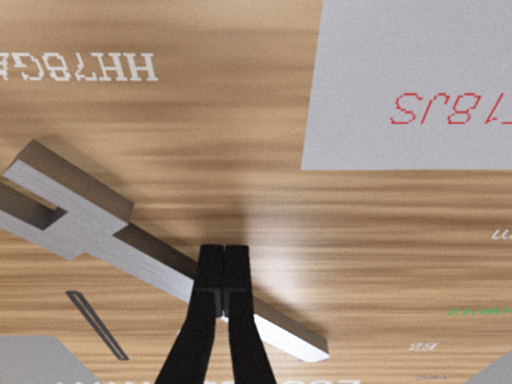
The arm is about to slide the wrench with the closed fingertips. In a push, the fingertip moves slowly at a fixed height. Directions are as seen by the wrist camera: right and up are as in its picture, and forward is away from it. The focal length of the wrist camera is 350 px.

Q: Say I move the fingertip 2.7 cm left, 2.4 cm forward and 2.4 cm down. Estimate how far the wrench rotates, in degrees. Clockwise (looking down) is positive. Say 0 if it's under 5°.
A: -21
